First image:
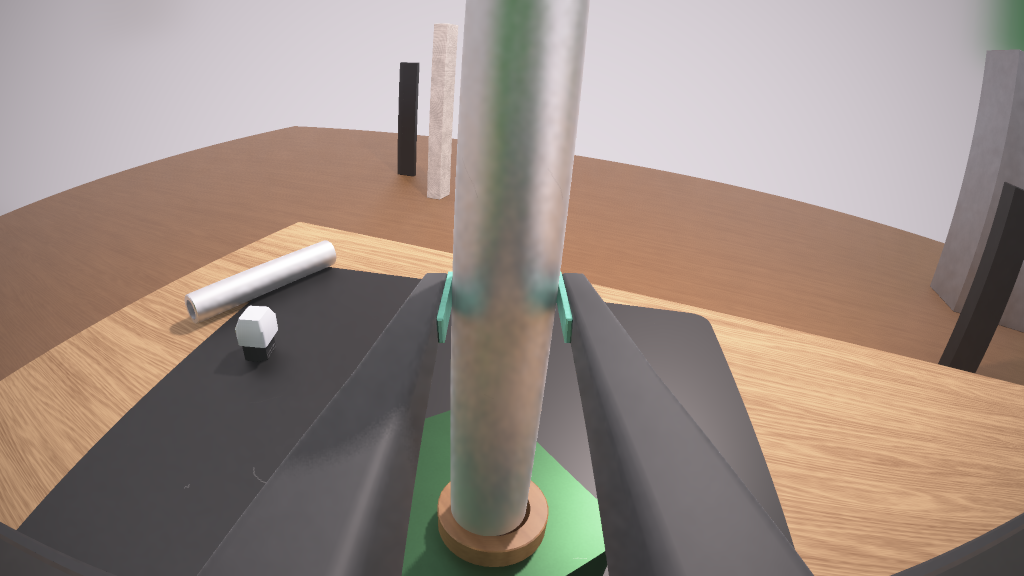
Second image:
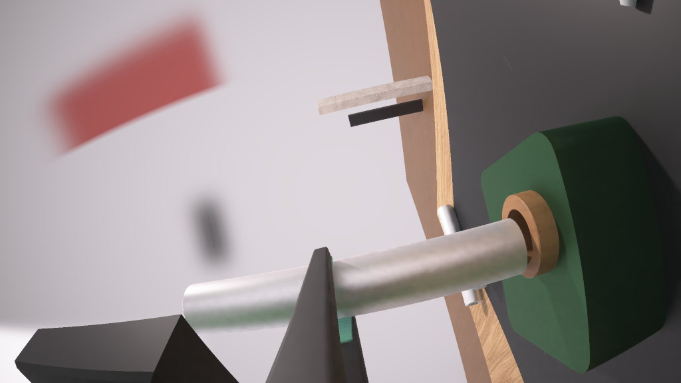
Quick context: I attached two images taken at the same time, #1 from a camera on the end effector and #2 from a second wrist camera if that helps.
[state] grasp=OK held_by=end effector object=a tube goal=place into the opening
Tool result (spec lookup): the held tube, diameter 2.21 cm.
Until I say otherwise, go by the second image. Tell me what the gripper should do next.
Shift the tube 0.003 m up in the image and 0.001 m away from the camera. Then slide it straight in.
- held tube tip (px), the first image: (488,506)
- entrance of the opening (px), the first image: (493,506)
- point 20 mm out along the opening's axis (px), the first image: (497,462)
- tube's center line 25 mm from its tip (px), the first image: (492,447)
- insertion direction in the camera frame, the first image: [-0.08, 0.90, 0.44]
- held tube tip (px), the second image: (514,246)
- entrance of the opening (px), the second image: (519,237)
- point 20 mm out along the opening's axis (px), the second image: (473,250)
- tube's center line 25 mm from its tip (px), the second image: (454,263)
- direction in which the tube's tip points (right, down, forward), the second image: [0.97, -0.22, -0.09]
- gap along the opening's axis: 0.003 m
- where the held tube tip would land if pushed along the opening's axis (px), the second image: (521,244)
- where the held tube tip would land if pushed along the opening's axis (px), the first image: (488,512)
